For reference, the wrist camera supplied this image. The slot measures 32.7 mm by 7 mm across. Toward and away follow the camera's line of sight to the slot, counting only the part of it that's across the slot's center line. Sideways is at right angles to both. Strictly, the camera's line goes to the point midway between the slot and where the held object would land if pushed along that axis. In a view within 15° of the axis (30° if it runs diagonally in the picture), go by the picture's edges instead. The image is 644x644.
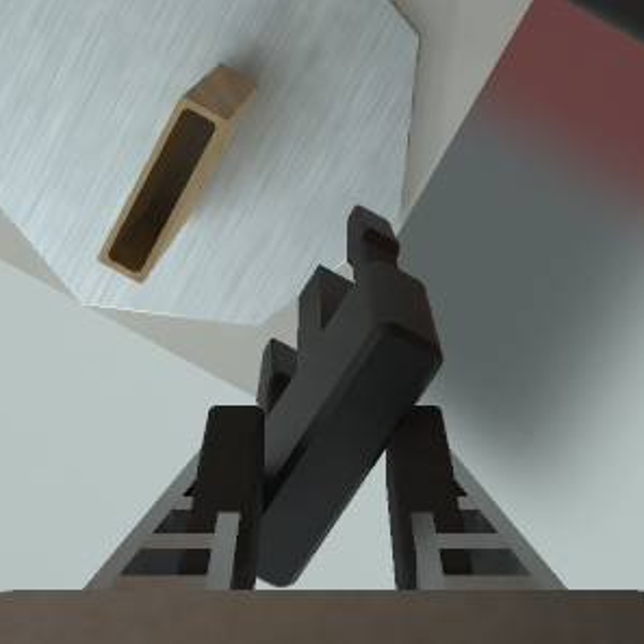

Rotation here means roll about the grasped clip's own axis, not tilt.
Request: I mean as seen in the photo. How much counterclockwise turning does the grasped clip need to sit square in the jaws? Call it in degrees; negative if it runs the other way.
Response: 31
